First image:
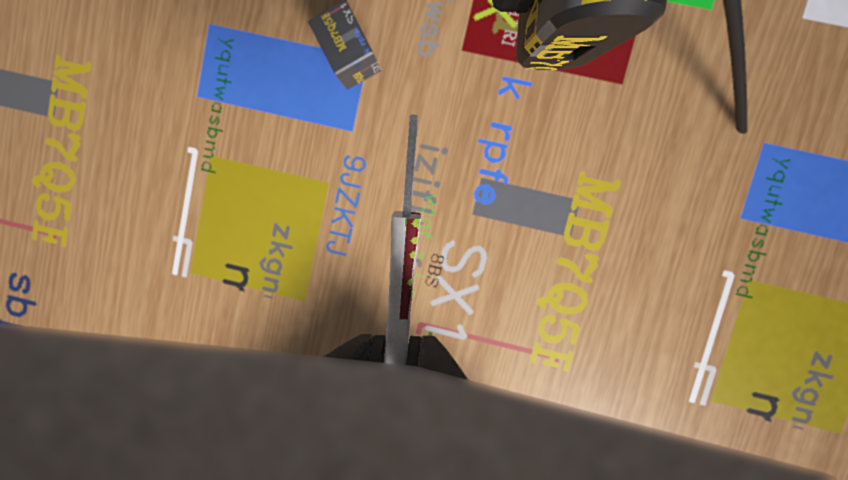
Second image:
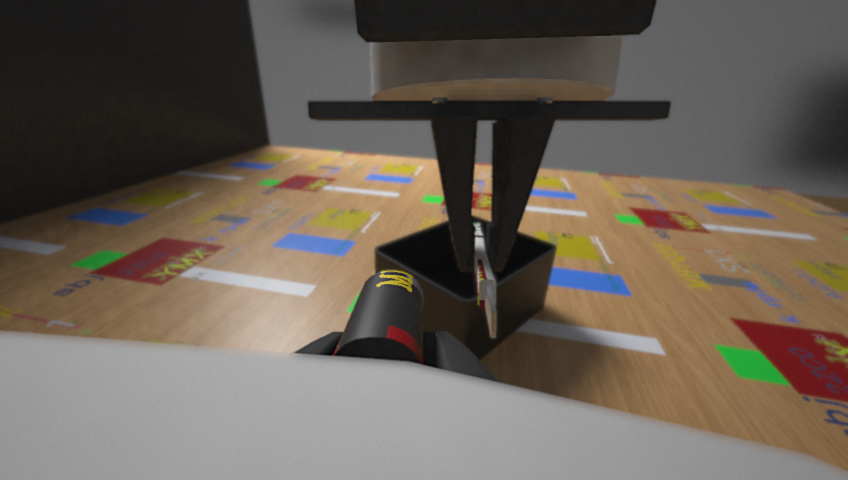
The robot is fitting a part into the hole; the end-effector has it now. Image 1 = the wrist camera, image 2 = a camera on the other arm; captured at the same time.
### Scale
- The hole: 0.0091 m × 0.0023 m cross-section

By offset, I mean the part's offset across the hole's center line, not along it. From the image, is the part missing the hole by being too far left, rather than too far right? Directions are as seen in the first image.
Yes

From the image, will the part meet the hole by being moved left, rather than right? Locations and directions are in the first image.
No

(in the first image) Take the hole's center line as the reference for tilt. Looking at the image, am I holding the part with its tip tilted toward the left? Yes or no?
No

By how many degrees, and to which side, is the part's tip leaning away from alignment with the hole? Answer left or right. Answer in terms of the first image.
3 degrees, right

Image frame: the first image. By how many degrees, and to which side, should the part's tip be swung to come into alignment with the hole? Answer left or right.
3 degrees, left

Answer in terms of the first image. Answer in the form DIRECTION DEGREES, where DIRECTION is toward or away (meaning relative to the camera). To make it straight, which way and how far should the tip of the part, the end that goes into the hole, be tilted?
toward 4

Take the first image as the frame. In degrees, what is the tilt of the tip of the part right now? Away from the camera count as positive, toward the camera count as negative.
+4°
